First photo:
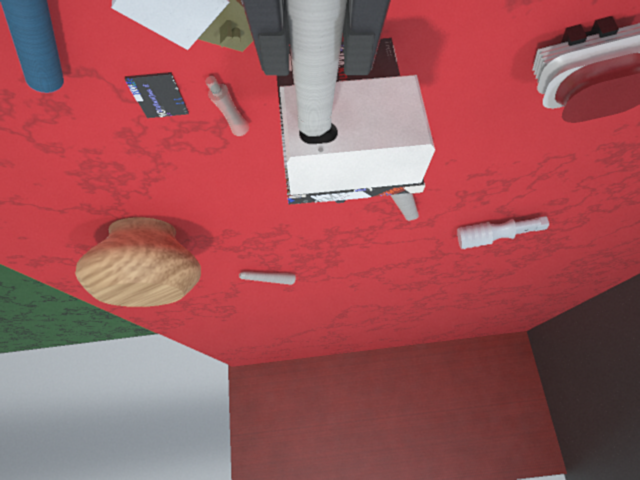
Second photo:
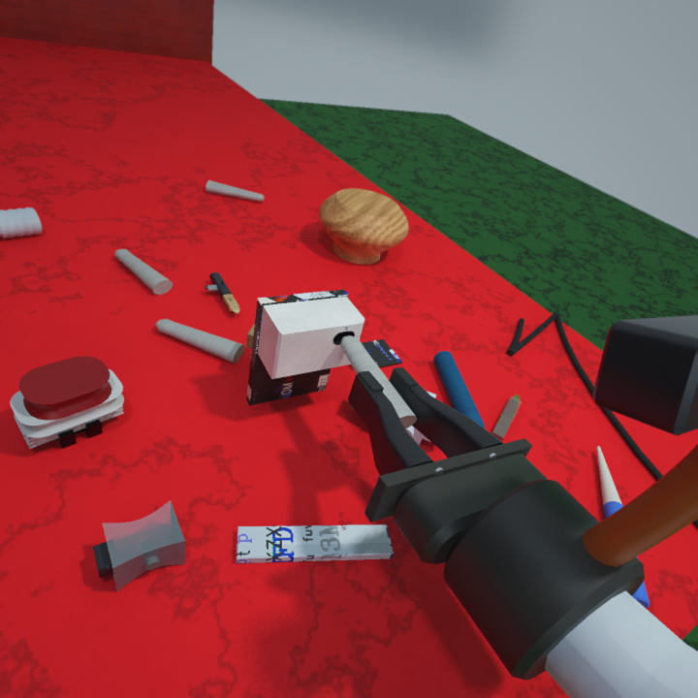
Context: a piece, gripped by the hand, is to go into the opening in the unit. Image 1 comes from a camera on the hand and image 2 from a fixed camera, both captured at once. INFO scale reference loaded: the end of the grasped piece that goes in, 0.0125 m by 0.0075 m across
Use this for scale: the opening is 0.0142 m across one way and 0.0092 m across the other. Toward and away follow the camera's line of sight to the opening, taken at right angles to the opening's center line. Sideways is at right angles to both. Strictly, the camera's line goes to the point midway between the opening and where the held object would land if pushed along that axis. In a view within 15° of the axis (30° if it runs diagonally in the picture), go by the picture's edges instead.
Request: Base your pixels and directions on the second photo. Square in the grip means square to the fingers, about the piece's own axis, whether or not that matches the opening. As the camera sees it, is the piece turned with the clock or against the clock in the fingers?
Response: against
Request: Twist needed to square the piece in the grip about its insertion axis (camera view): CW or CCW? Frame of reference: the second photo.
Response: CW
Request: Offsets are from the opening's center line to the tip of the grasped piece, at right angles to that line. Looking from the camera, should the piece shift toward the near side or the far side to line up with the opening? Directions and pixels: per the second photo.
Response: Near side
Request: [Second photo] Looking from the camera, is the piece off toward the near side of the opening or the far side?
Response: Far side
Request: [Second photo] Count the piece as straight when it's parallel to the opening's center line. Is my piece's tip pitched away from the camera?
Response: No.
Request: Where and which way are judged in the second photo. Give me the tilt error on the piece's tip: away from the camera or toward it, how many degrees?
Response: Toward the camera, 2°
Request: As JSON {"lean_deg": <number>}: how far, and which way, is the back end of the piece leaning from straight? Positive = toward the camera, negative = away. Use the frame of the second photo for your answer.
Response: {"lean_deg": -2}
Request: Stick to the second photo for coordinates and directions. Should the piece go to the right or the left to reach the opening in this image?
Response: The left
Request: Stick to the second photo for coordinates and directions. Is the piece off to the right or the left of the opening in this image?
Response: The right
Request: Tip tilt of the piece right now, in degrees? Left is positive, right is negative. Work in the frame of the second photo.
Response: -3°
